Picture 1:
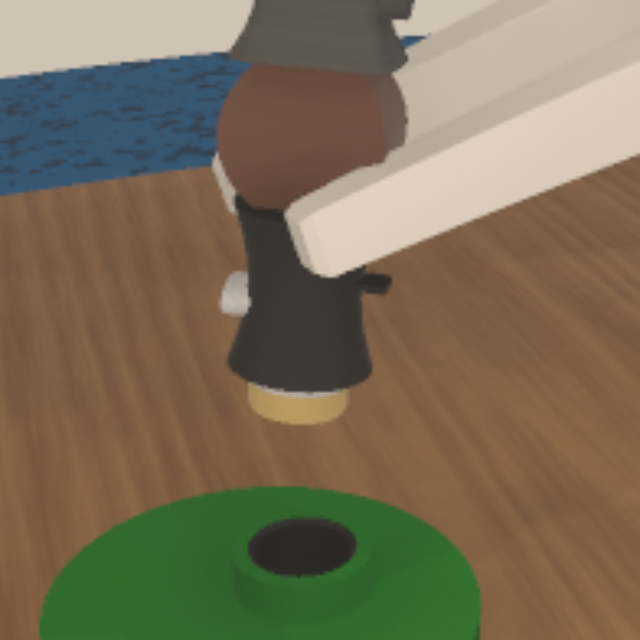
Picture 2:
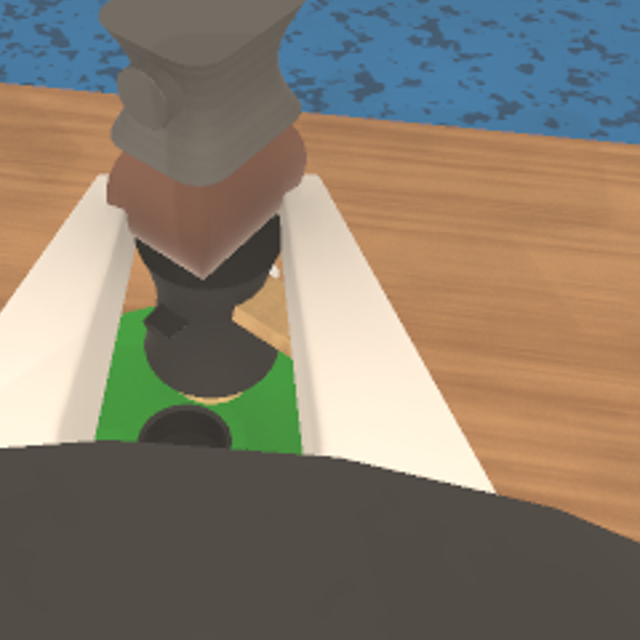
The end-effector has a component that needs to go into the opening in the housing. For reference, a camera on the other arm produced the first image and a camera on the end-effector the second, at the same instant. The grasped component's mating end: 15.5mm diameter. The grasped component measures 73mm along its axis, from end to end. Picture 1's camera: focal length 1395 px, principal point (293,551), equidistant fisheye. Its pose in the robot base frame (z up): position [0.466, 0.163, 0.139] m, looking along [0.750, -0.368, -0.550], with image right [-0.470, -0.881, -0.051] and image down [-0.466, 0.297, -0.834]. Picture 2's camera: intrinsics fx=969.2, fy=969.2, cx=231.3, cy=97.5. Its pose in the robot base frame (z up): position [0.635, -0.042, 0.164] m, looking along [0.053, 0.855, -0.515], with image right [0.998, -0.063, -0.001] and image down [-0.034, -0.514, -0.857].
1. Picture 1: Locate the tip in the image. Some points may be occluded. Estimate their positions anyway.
(297,404)
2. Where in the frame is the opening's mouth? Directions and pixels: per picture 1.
(302,546)
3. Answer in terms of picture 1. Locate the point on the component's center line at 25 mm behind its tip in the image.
(306,251)
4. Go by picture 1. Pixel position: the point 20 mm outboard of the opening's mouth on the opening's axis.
(295,436)
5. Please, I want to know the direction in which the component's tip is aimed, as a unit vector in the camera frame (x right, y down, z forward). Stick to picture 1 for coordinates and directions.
[-0.06, 0.86, 0.51]
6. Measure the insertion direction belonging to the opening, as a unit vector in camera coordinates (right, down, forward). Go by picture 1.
[0.05, 0.83, 0.55]
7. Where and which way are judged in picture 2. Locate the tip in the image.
(212,366)
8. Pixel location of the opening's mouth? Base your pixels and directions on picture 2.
(184,441)
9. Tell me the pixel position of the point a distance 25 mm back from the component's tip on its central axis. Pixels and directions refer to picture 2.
(210,266)
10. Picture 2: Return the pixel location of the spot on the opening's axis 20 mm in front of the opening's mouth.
(181,364)
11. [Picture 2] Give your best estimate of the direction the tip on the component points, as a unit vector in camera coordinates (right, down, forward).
[0.00, 0.79, 0.61]
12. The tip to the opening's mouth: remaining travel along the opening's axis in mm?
22 mm
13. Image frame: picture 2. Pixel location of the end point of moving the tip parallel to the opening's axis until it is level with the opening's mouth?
(213,454)
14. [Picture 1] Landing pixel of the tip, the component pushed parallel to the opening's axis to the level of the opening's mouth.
(304,525)
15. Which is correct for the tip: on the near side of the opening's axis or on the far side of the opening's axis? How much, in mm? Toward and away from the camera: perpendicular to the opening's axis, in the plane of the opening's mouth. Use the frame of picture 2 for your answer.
Near side, 3 mm
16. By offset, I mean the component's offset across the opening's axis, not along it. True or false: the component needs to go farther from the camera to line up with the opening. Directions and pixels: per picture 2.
True
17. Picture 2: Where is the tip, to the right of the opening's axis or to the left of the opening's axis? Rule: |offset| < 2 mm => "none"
Right
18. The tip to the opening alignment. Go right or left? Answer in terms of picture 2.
Left
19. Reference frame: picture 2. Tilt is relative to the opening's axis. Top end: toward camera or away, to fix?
away
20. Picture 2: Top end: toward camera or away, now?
toward
